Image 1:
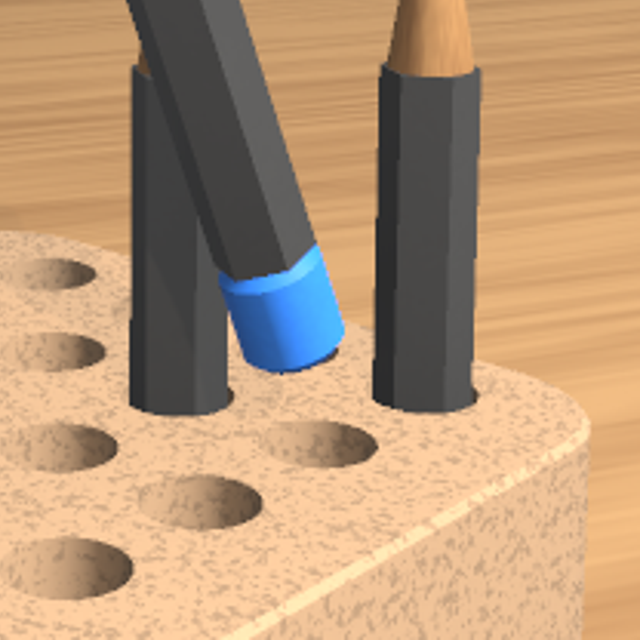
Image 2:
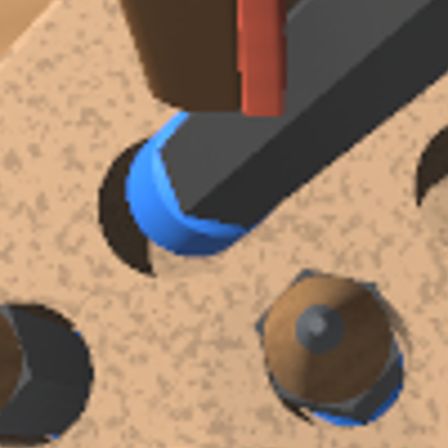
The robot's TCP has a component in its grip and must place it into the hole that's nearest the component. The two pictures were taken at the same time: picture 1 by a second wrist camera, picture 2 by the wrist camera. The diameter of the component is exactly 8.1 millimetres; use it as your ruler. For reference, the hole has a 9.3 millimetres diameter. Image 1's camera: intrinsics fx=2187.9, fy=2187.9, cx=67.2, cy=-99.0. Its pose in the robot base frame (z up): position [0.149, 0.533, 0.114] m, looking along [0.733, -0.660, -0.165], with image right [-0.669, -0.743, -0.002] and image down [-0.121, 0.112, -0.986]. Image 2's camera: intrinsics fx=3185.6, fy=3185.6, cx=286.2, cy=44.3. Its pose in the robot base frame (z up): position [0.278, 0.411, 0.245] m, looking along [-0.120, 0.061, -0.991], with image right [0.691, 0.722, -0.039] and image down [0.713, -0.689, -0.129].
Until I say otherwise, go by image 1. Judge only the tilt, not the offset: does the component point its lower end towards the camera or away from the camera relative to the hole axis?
Away

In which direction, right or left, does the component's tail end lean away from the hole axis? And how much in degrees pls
Left, 17°

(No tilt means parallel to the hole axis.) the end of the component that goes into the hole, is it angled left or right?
right

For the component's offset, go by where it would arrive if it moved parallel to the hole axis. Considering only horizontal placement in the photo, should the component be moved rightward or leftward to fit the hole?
It should be moved rightward.

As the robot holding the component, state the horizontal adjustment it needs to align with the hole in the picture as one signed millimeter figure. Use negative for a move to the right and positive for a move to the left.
-1.7 mm
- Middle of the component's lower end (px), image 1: [297, 352]
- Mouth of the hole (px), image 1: [317, 443]
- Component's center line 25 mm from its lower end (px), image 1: [203, 63]
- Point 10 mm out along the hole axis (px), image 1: [319, 320]
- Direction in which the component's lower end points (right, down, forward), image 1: [0.31, 0.91, 0.28]
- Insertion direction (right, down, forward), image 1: [0.00, 0.99, 0.16]
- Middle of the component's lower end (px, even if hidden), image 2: [189, 195]
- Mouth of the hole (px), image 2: [170, 206]
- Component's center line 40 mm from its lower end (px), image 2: [380, 26]
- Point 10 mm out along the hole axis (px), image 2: [157, 193]
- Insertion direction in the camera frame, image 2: [0.04, 0.13, 0.99]
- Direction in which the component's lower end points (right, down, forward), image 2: [-0.26, 0.25, 0.93]
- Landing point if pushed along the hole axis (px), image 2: [197, 205]
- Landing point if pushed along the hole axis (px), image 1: [295, 443]

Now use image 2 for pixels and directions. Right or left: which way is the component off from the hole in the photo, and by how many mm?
Right, 1.7 mm

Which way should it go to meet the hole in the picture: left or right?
Left
